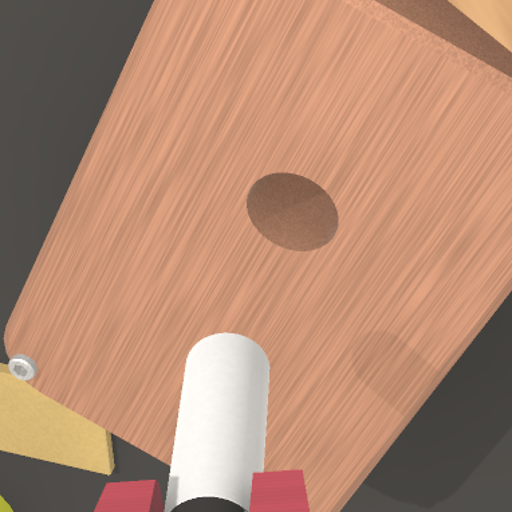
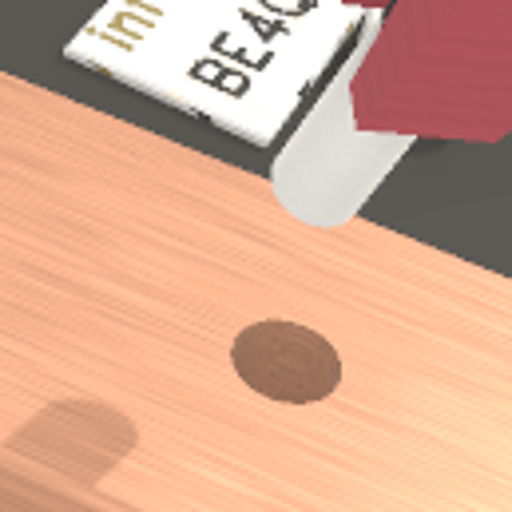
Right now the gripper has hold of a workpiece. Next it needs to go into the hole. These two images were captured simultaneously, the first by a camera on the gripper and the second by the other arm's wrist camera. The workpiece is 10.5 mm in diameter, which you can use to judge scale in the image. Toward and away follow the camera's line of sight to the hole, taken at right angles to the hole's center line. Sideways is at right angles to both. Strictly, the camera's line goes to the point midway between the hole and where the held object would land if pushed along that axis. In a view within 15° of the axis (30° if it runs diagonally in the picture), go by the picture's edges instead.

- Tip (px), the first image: (227, 366)
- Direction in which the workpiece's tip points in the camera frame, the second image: [-0.27, 0.49, 0.83]
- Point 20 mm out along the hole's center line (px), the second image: (324, 242)
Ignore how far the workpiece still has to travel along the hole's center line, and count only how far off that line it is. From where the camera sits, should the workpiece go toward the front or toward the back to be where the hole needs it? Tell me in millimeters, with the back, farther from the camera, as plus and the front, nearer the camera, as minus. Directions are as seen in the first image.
-2.7 mm
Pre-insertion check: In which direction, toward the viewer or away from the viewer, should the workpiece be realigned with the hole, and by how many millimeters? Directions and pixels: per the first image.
Toward the viewer, 2.7 mm
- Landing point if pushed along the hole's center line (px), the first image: (295, 230)
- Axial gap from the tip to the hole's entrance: 0.0286 m
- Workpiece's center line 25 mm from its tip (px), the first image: (214, 497)
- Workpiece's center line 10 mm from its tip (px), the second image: (349, 141)
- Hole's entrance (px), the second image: (286, 361)
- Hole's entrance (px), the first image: (292, 212)
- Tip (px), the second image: (314, 187)
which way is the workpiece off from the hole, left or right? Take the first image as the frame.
right
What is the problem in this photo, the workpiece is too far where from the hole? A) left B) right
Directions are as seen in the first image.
B
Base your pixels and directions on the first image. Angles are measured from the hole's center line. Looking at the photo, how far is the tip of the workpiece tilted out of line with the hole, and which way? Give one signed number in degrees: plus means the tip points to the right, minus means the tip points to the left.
-12°
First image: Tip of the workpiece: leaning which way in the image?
Left
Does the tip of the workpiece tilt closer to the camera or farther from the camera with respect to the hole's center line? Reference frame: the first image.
Farther
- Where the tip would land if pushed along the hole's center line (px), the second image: (261, 361)
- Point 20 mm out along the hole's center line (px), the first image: (246, 303)
